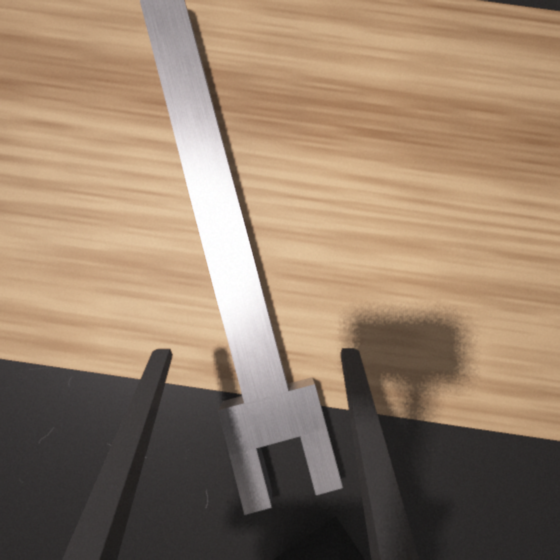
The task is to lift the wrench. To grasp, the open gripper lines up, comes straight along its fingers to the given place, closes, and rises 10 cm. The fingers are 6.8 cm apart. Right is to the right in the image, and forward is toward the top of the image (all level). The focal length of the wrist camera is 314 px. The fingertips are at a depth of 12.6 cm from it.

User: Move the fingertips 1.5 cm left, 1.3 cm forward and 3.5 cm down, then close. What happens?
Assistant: It swings in the fingers, since they grip too far from its center of mass.

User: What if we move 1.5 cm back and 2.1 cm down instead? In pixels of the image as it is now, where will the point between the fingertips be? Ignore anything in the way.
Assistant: (259, 376)

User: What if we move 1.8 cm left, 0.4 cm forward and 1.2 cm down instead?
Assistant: (217, 337)

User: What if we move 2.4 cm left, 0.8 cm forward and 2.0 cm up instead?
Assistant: (181, 337)

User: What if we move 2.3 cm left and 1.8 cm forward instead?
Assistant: (200, 305)

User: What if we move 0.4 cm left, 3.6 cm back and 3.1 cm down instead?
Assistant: (253, 412)

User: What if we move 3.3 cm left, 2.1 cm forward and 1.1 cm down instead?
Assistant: (182, 299)

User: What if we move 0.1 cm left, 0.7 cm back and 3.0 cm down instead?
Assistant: (259, 355)
